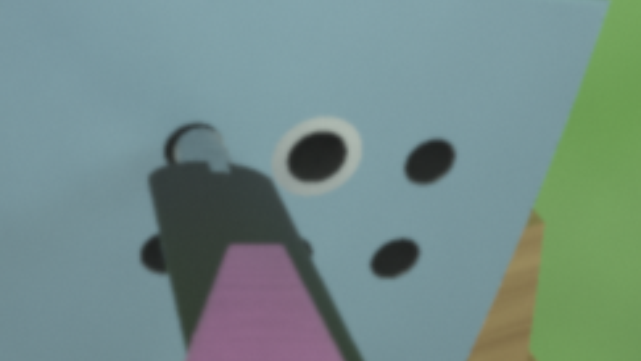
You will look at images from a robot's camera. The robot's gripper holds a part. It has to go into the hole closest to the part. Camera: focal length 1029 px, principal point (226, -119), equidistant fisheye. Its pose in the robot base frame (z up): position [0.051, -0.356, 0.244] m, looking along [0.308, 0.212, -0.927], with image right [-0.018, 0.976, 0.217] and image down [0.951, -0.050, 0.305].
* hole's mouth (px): (193, 148)
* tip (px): (199, 149)
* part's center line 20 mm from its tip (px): (226, 224)
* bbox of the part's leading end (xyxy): [174, 127, 225, 171]
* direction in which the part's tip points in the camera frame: [-0.20, -0.26, 0.95]
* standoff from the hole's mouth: 4.2 mm
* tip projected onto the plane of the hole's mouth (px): (194, 134)

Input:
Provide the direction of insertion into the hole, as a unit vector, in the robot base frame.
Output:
[0.00, 0.00, -1.00]

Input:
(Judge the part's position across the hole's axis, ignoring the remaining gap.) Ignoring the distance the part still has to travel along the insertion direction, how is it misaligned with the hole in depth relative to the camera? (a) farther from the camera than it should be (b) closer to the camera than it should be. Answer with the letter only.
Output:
b

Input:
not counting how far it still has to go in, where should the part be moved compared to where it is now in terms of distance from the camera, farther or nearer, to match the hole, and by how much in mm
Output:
farther, 2.4 mm

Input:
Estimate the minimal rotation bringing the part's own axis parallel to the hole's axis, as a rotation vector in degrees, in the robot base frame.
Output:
[-1, 3, 0]

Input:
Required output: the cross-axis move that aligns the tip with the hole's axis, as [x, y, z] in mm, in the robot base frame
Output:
[2.5, -0.1, 0.0]

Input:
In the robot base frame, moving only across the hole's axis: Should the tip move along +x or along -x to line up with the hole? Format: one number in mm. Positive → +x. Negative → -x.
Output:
2.5

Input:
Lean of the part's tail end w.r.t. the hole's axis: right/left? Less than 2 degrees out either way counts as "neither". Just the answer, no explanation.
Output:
neither

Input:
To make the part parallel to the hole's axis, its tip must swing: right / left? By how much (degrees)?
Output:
0 degrees
